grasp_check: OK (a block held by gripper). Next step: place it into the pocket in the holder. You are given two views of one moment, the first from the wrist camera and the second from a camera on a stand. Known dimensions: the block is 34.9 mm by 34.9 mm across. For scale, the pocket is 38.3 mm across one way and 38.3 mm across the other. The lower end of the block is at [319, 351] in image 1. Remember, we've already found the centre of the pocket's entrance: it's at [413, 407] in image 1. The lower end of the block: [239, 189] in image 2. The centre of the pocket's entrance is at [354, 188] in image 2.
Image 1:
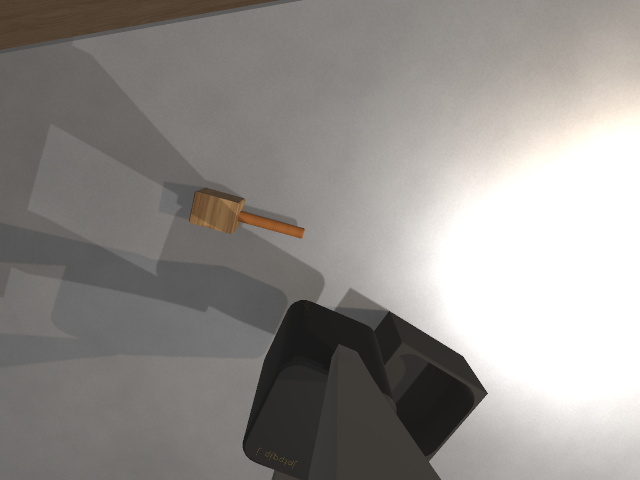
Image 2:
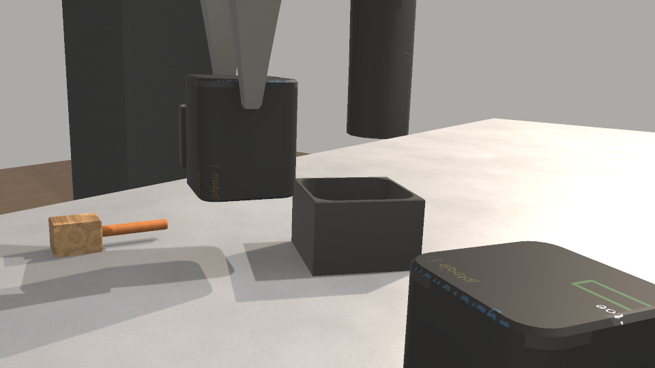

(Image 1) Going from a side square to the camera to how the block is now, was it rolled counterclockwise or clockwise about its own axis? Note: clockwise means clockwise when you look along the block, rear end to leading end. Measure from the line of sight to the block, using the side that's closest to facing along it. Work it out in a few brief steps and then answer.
Across its leading end, its midline runs from [278, 334] to [358, 367]
Square to the camera, that would run from [274, 351] to [363, 351]
So it's rolled about 24° clockwise
Answer: Clockwise
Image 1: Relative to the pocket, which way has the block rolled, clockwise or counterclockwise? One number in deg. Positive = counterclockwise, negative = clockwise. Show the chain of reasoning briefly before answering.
Across its leading end, its midline runs from [278, 334] to [358, 367]
Matched to the pocket, that would run from [281, 329] to [355, 372]
So it's rolled about 8° counterclockwise
Answer: 8
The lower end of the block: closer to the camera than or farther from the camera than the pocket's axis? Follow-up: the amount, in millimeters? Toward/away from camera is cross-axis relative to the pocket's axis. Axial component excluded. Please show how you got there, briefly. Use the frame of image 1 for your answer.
Image 1: leading end at [319, 351], pocket at [413, 407]
Image 2: leading end at [239, 189], pocket at [354, 188]
Let g be the gap along the axis, d the offset away from image 1's camera, and s the offset to the right in image 1
s ≈ -31.3 mm
In image 1 it looks -27.4 mm out along the axis: 0.64 g + 0.76 d + 0.11 s = -27.4
In image 2 it looks -2.6 mm out along the axis: 0.98 g - 0.1 d + 0.19 s = -2.6
Solving: g = 0.2 mm, d = -31.7 mm
Answer: Closer, 31.7 mm
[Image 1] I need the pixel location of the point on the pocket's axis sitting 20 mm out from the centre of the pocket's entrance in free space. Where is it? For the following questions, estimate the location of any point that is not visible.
[427, 447]
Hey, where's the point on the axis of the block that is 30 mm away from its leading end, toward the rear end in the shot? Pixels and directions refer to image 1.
[318, 404]
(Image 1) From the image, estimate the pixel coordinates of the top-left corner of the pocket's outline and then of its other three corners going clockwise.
[402, 346], [483, 395], [423, 463], [345, 420]
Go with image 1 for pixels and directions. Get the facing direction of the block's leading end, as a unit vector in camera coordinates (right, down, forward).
[0.00, -0.25, 0.97]
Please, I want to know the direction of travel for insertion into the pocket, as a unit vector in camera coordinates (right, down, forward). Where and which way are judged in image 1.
[0.00, -0.25, 0.97]
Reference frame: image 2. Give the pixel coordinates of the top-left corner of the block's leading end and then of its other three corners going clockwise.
[187, 182], [269, 178], [297, 197], [203, 203]
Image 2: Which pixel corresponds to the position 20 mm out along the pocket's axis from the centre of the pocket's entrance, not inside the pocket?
[357, 136]
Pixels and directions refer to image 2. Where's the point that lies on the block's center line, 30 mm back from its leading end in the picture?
[240, 108]
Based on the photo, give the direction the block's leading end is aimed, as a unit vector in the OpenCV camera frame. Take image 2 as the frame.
[-0.04, 0.98, 0.21]
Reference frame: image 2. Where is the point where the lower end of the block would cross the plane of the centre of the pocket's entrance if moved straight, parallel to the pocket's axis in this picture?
[239, 190]
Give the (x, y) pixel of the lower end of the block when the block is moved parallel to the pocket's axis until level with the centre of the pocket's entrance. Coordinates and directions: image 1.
[319, 351]
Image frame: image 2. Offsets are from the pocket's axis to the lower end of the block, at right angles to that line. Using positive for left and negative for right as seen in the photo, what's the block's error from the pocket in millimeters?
+43.5 mm
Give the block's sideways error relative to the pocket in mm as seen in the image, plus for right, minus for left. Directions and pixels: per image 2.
-43.5 mm
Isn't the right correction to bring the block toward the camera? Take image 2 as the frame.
No
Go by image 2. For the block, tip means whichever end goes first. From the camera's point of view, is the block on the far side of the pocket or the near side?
The near side
